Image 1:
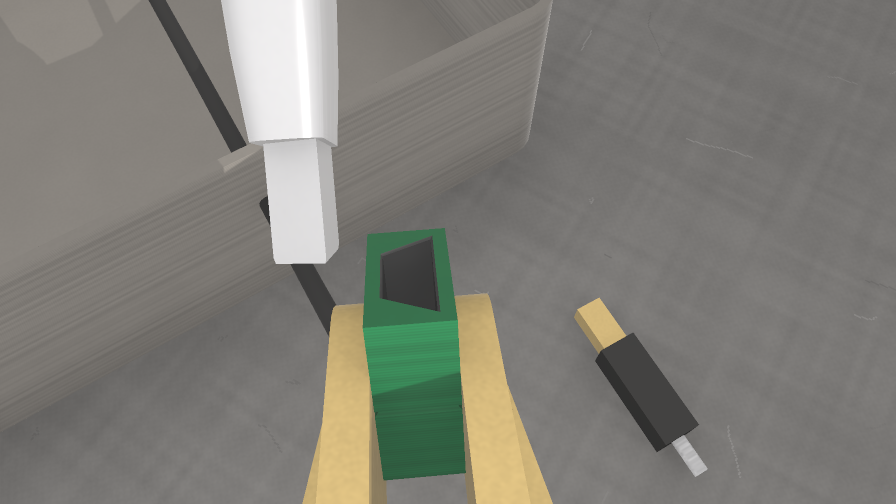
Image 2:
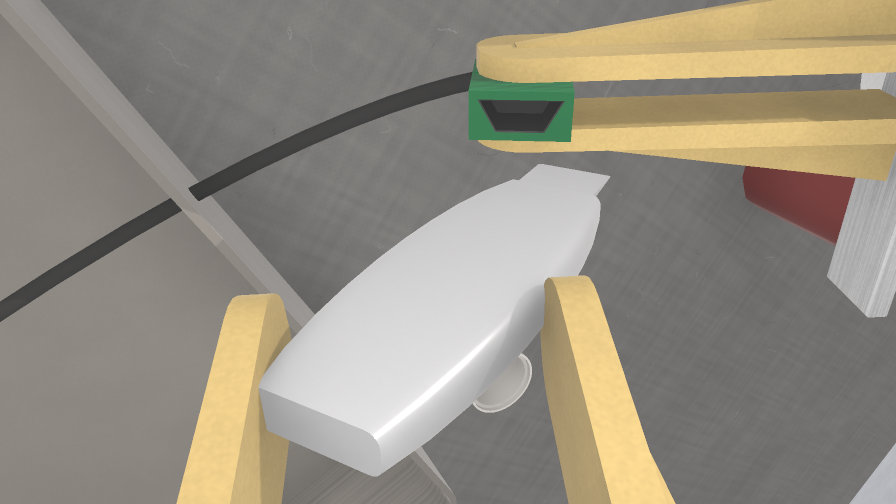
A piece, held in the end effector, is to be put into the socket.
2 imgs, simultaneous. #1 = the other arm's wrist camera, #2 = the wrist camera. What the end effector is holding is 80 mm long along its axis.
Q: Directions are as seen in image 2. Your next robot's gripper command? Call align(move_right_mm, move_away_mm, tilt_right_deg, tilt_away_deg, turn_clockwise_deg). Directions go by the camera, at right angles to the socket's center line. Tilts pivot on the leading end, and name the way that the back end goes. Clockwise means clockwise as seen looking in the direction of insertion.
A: align(-9.6, -11.0, 25, 4, 1)
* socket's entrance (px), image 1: [408, 272]
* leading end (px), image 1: [307, 257]
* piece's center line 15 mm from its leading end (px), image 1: [294, 107]
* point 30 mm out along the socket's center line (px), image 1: [384, 20]
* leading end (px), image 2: [574, 181]
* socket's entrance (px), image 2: [520, 116]
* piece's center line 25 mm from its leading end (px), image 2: [519, 233]
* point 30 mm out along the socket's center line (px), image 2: [519, 176]
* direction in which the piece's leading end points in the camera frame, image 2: [0.50, -0.43, 0.75]
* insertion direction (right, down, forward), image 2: [0.09, -0.50, 0.86]
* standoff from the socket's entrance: 9.7 mm
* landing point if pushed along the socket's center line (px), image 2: [571, 162]
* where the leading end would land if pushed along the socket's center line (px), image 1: [321, 333]
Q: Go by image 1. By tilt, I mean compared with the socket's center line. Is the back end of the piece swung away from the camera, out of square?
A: Yes
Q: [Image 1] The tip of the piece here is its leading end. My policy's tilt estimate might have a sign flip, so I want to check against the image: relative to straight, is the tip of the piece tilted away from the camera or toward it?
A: The tip is tilted toward the camera.
